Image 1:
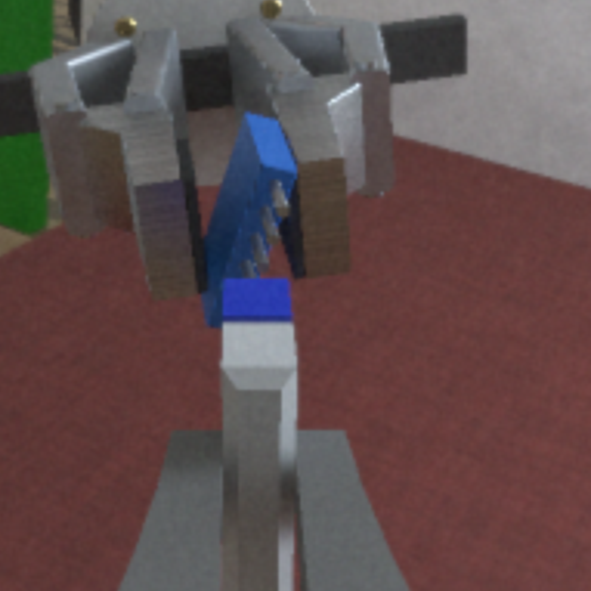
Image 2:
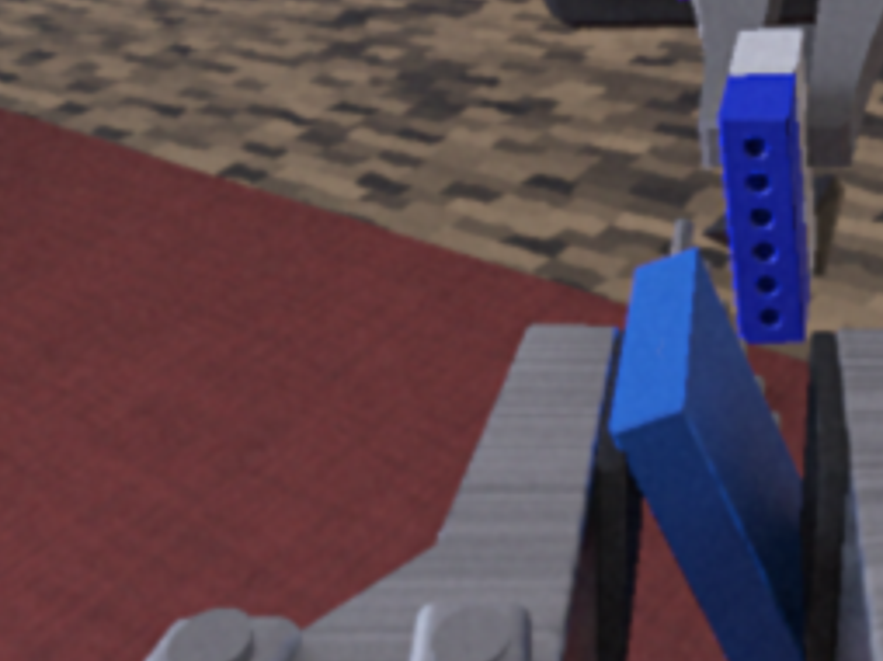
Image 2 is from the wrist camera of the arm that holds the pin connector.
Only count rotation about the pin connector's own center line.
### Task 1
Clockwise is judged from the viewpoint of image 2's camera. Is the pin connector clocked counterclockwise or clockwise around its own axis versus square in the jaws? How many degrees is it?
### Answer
22.9 degrees counterclockwise
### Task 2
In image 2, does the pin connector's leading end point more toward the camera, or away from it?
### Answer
Away
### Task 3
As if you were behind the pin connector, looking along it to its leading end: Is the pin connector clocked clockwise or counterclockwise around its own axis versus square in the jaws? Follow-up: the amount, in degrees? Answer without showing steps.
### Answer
22.9 degrees counterclockwise
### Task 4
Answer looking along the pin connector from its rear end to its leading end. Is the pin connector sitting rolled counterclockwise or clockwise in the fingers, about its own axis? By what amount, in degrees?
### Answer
22.9 degrees counterclockwise
